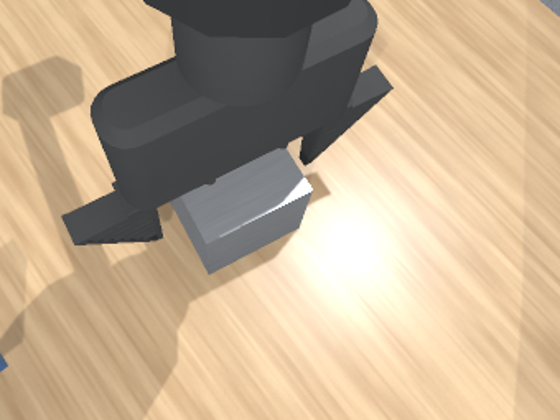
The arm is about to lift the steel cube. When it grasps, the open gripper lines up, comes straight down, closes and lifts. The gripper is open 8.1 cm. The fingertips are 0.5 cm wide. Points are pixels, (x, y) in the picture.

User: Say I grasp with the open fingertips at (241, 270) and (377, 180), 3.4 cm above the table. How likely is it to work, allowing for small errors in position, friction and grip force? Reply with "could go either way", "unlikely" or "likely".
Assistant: unlikely
